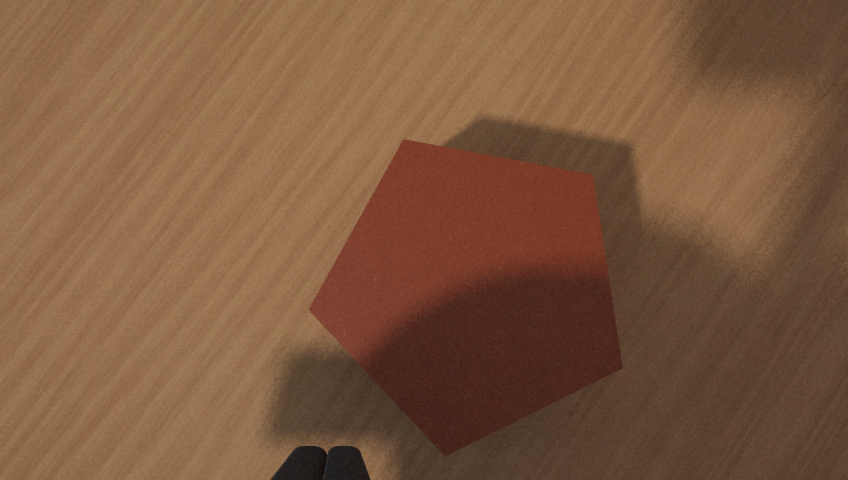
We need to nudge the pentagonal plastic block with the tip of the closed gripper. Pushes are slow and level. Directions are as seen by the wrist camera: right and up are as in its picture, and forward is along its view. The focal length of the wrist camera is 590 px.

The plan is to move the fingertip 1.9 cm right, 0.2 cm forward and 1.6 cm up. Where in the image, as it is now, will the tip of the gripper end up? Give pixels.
(436, 371)

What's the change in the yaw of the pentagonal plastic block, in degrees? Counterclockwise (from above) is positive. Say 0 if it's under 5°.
12

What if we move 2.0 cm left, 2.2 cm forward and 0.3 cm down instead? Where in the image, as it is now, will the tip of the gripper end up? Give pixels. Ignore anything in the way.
(249, 439)
